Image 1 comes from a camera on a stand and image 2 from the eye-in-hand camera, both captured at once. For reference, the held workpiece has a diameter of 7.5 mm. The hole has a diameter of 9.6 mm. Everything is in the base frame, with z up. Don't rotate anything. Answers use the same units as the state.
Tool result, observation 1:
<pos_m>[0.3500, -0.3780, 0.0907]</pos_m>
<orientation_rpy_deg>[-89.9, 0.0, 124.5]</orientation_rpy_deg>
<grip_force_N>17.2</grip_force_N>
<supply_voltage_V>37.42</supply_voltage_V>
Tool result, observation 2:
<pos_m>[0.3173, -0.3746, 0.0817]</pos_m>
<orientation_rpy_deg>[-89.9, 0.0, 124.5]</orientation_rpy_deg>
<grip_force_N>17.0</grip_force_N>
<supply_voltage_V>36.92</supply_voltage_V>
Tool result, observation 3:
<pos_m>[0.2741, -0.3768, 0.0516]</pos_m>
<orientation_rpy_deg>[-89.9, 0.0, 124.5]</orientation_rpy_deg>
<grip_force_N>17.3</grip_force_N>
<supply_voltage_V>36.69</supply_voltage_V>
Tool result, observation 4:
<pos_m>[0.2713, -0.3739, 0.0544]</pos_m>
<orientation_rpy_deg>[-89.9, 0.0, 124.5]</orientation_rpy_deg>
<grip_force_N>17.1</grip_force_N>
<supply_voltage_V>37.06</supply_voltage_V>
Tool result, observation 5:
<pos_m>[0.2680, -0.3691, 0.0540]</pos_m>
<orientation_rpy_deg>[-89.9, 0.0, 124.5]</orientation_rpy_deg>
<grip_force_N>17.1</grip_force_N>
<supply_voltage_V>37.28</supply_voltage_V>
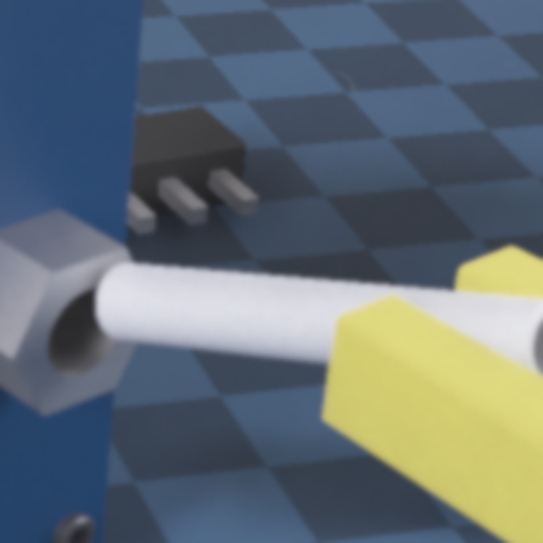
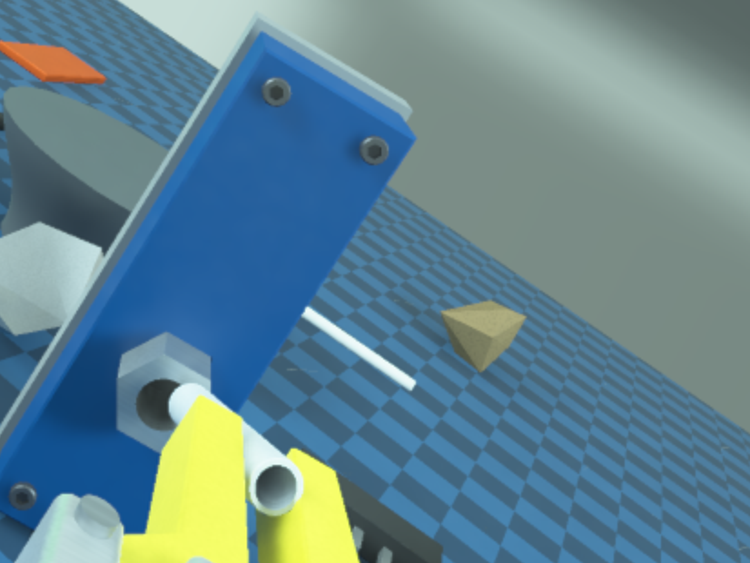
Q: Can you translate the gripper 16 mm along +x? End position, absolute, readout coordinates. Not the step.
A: [0.2840, -0.3691, 0.0540]
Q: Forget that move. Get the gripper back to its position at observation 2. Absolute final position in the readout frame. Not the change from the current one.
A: [0.3173, -0.3746, 0.0817]
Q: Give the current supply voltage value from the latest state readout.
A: 37.28 V
